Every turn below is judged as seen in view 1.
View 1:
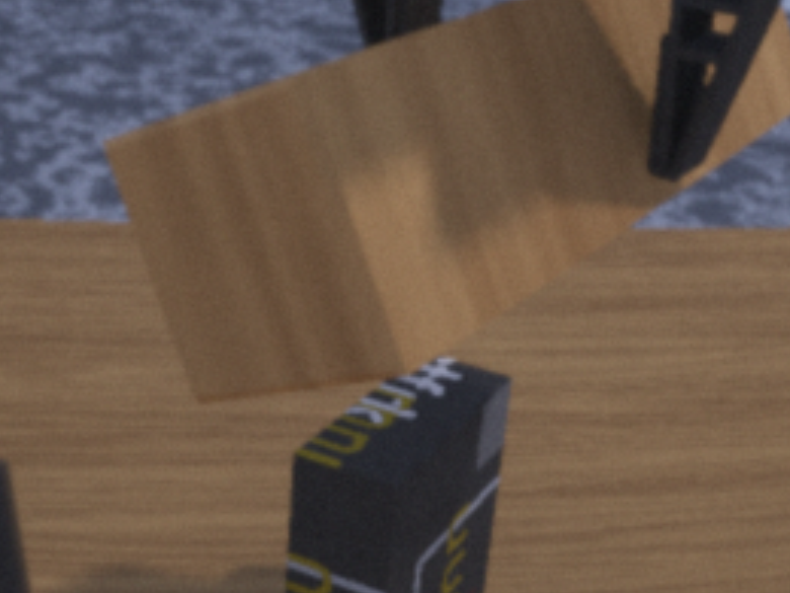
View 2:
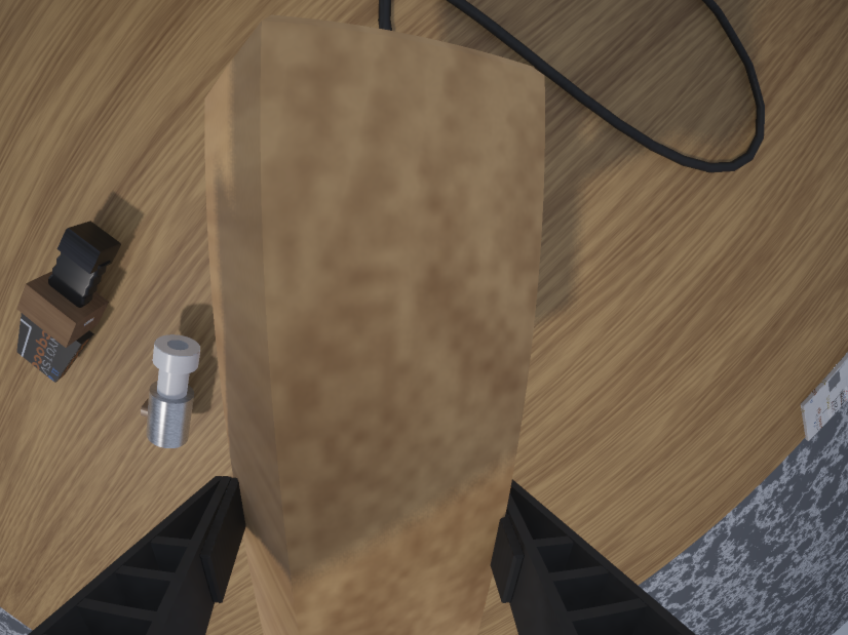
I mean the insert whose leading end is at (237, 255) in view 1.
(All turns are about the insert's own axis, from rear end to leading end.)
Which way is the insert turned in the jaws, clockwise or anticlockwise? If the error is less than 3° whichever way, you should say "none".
Anticlockwise
